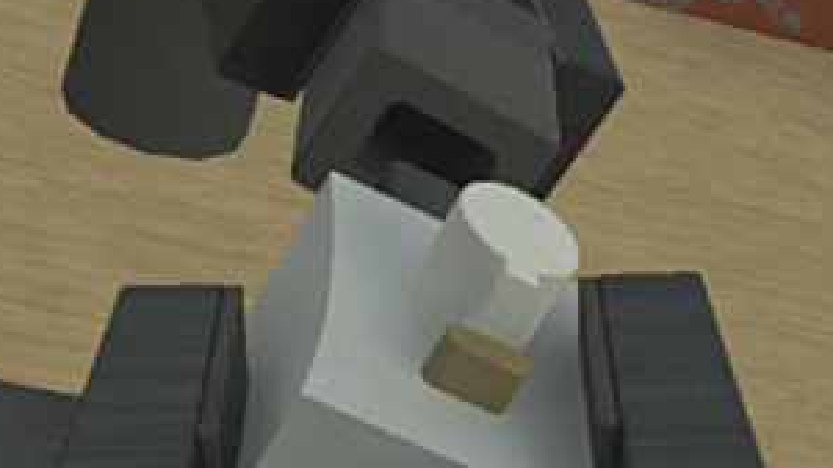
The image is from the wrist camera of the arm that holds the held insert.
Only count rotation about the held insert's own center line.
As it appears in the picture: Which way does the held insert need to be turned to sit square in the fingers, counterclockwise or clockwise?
counterclockwise

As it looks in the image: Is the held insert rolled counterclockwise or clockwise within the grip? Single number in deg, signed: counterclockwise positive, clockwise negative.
-29

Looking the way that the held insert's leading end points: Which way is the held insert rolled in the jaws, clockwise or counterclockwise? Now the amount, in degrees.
29° clockwise
